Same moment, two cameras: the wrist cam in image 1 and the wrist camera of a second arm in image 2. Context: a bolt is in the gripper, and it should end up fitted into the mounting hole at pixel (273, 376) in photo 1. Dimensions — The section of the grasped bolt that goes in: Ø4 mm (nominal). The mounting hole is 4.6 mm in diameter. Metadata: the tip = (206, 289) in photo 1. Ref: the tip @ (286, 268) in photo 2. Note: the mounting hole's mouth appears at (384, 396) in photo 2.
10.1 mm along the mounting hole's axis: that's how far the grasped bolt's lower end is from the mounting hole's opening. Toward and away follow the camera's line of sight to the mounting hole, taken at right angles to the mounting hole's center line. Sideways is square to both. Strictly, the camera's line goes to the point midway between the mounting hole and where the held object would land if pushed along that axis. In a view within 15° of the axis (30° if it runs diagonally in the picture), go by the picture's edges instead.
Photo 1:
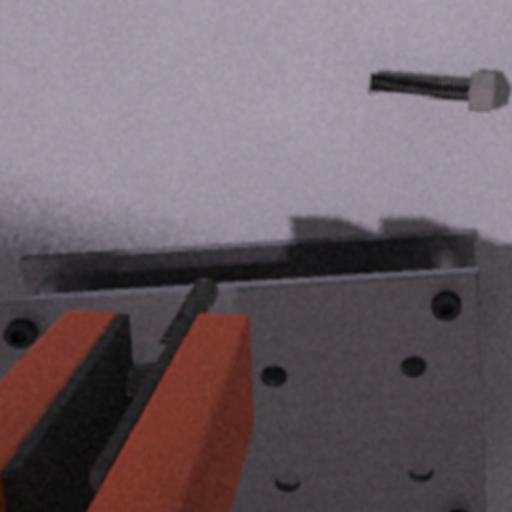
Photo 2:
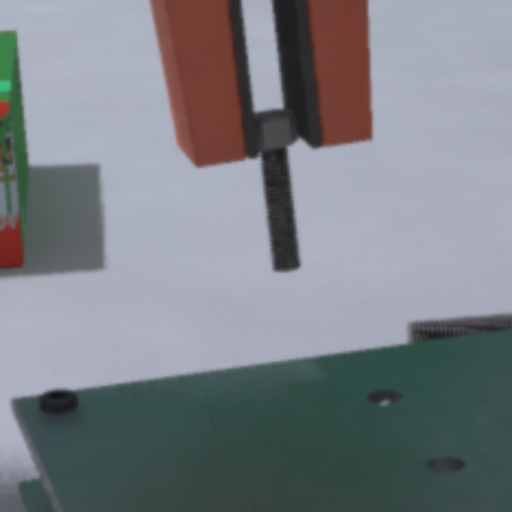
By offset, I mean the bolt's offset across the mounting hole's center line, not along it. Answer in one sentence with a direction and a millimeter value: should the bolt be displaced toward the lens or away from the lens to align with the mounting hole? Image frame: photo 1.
It should be displaced 21 mm away from the lens.
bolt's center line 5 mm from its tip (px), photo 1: (194, 309)
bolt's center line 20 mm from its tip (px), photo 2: (270, 121)
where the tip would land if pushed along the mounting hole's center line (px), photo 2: (290, 339)
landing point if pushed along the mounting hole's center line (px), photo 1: (223, 250)
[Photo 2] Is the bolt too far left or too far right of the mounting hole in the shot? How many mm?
Left, 12 mm
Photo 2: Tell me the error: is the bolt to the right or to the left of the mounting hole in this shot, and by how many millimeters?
To the left, 12 millimeters
